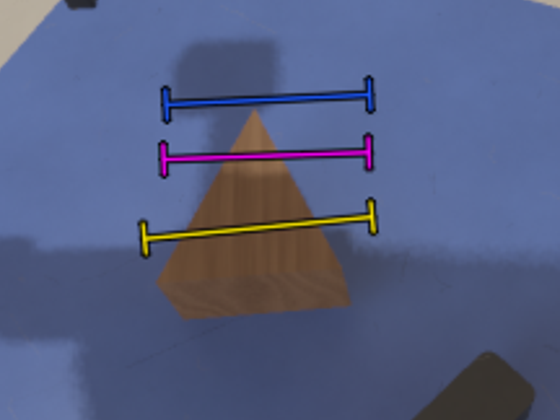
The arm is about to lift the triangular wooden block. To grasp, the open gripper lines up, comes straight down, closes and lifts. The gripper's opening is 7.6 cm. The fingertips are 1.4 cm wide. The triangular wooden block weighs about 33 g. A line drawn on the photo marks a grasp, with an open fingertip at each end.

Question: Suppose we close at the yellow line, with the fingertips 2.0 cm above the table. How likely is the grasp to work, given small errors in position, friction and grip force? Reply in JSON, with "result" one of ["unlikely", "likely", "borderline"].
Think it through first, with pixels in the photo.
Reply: Open fingertips: [144, 238] and [372, 216]
Way in: clear.
The fingers overlap it by 0.8 cm from their tips.
Width at the pads: 4.4 cm
Once gripped, the pads press on it about 25° from head-on.
Weight: about 33 g
Center of mass: [260, 236], 0.0 cm horizontally from the middle of where it's gripped
The pads can hold that.
Answer: {"result": "likely"}
